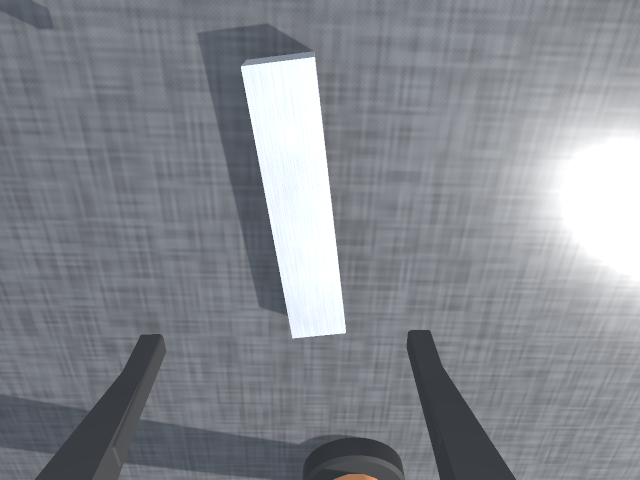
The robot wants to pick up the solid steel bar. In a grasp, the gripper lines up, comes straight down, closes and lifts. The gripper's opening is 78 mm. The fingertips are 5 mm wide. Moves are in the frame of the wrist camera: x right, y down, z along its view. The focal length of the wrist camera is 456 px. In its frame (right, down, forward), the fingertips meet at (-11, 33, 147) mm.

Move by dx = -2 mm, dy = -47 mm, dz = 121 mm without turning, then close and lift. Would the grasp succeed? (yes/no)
yes

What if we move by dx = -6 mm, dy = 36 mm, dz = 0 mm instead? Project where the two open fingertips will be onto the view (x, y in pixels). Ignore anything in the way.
(147, 453) and (389, 448)

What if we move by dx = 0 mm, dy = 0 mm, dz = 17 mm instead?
(181, 332) and (397, 328)

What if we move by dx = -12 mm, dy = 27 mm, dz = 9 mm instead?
(139, 416) and (367, 412)

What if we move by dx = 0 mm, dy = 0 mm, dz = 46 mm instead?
(202, 318) and (386, 315)

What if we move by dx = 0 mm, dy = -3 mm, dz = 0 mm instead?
(165, 334) and (406, 331)

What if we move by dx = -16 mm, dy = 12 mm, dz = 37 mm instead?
(156, 352) and (349, 349)

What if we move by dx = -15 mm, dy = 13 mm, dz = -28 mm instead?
(70, 416) and (369, 410)

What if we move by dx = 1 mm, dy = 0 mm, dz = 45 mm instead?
(202, 318) and (388, 316)
